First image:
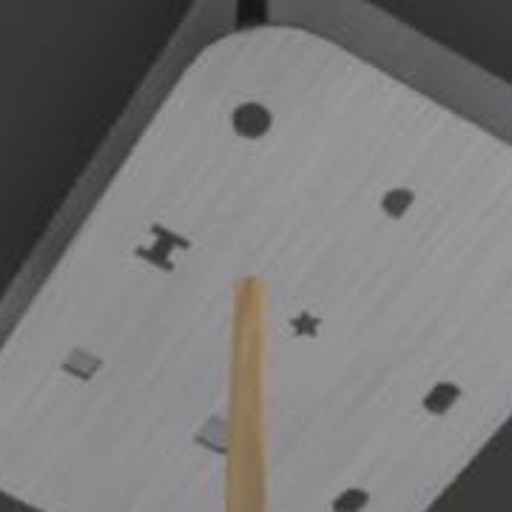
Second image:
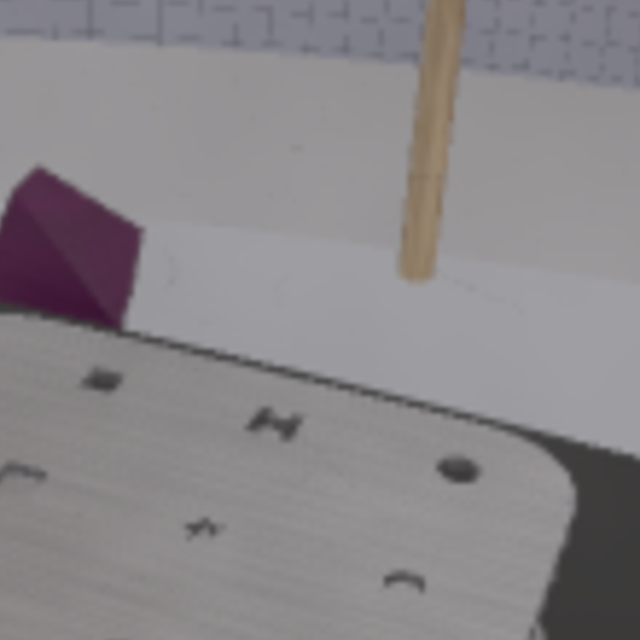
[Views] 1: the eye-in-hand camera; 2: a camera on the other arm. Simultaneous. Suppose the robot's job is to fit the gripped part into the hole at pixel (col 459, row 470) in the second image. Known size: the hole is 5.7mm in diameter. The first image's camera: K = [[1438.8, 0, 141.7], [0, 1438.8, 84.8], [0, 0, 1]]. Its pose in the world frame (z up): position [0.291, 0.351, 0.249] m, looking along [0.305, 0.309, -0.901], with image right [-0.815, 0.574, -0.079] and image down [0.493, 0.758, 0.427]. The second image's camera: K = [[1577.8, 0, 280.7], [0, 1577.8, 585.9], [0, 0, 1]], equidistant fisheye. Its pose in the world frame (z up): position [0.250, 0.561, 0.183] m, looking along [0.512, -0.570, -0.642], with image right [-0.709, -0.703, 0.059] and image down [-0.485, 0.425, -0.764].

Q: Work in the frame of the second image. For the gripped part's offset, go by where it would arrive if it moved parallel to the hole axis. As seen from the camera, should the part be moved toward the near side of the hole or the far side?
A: far
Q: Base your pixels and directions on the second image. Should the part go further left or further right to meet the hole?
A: right
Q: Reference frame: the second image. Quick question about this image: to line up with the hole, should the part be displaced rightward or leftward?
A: It should be displaced rightward.
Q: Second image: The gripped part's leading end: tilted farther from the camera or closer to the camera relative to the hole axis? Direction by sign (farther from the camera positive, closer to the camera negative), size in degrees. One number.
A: 0
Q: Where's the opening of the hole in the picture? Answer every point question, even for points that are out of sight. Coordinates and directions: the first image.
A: (251, 120)
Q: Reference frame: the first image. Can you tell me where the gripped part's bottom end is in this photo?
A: (249, 289)
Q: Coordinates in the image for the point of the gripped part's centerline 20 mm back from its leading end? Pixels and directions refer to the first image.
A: (247, 388)
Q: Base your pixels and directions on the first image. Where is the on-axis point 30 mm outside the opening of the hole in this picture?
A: (248, 232)
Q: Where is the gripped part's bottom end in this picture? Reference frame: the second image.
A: (415, 273)
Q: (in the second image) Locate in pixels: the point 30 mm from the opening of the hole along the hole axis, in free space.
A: (490, 261)
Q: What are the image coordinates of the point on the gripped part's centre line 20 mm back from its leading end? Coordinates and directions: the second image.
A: (434, 114)
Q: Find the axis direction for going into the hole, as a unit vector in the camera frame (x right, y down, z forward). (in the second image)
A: [-0.06, 0.76, 0.64]
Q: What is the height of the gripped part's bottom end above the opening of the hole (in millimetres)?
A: 28.8
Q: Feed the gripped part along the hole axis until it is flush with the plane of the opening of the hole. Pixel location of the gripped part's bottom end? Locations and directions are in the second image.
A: (390, 475)
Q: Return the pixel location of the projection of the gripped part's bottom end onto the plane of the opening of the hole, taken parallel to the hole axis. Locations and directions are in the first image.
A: (252, 177)
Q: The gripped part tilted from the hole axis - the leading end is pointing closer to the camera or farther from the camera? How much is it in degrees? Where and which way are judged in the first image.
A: 0°
